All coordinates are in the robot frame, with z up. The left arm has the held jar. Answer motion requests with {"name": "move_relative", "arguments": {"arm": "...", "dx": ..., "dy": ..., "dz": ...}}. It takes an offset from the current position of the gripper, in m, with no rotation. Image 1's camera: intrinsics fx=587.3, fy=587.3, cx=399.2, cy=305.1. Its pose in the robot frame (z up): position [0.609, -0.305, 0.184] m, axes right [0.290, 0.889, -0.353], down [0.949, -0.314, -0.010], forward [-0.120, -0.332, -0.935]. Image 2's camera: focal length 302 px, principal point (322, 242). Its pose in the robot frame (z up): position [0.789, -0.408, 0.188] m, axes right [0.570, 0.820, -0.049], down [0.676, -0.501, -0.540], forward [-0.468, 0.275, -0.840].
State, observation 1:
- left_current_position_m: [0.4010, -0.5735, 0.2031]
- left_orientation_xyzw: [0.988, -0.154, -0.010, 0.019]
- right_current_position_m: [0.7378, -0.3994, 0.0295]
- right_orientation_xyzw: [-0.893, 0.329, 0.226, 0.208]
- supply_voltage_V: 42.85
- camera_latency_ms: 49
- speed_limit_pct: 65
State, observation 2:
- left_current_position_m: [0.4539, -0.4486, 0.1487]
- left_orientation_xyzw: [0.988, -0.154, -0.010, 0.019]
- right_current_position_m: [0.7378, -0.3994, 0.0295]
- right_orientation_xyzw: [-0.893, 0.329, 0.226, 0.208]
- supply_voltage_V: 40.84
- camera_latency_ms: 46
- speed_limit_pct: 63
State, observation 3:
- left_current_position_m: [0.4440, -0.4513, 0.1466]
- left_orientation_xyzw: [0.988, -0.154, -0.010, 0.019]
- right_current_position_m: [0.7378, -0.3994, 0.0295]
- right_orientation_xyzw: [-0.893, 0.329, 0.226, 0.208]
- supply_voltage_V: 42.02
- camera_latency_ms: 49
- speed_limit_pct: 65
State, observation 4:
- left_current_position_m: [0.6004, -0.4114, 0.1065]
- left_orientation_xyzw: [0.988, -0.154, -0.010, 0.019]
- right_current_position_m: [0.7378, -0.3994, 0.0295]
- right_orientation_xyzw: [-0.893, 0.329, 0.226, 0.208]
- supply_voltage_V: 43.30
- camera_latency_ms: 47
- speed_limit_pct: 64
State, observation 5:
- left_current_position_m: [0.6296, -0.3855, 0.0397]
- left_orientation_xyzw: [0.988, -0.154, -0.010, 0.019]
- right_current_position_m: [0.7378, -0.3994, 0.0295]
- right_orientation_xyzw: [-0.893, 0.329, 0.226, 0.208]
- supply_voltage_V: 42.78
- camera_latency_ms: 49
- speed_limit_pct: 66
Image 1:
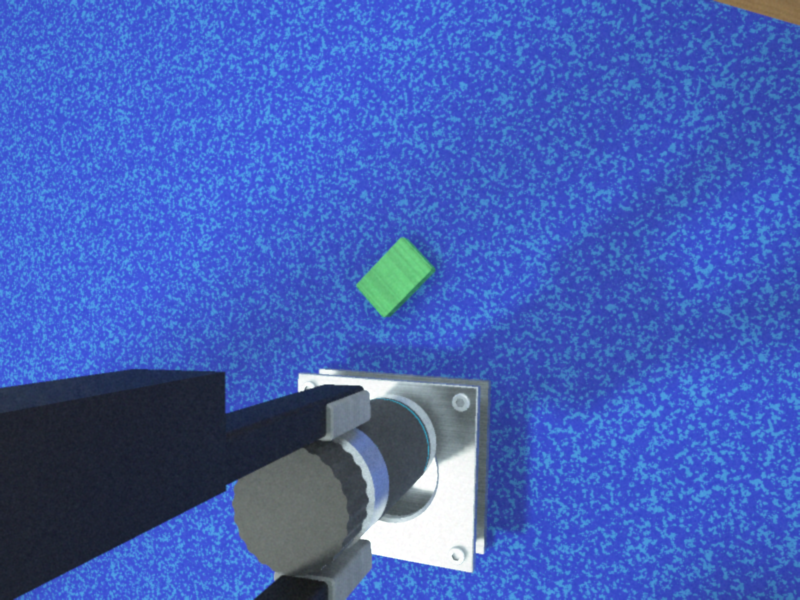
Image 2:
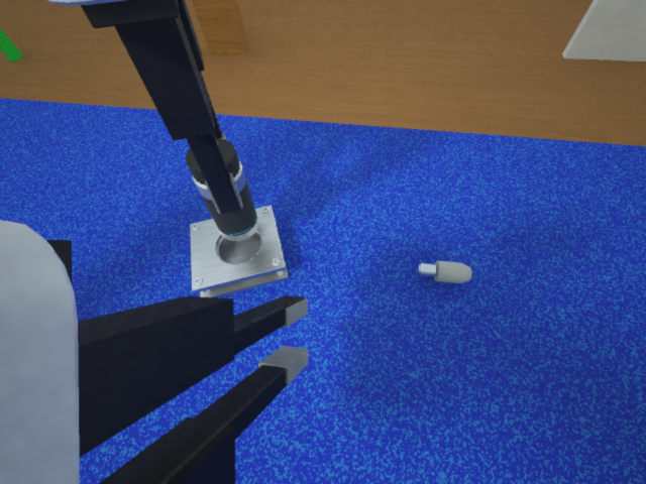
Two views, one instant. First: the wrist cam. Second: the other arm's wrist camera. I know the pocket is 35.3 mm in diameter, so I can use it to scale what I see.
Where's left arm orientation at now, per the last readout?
[0.988, -0.154, -0.010, 0.019]
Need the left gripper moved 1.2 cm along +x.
{"name": "move_relative", "arguments": {"arm": "left", "dx": 0.0120, "dy": 0.0000, "dz": 0.0000}}
